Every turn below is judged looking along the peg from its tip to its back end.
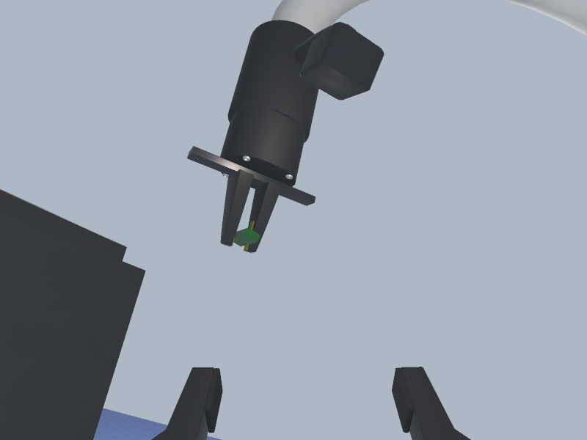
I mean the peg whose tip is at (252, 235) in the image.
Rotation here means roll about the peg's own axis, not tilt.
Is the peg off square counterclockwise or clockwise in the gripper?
clockwise
